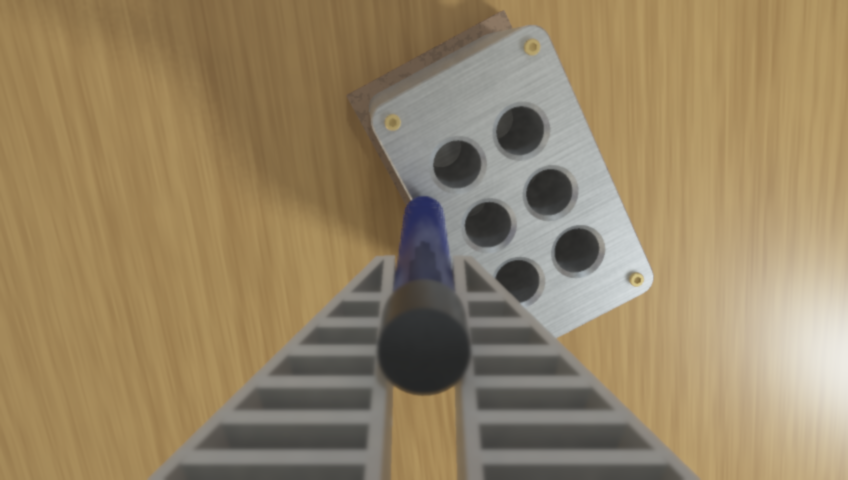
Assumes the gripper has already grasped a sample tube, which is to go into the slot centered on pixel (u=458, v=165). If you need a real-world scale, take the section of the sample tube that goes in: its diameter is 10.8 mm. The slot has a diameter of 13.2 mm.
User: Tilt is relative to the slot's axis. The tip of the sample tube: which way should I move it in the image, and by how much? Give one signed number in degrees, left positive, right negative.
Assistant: 5°
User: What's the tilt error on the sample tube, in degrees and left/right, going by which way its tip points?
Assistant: 5° right
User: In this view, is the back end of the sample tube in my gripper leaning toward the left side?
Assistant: Yes
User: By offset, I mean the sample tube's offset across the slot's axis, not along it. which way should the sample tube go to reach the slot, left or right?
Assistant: right
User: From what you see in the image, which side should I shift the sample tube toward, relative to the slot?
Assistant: The right
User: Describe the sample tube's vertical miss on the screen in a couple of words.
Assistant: Too far down
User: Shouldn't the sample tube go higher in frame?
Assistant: Yes
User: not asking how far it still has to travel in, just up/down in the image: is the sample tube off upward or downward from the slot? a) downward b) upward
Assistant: a
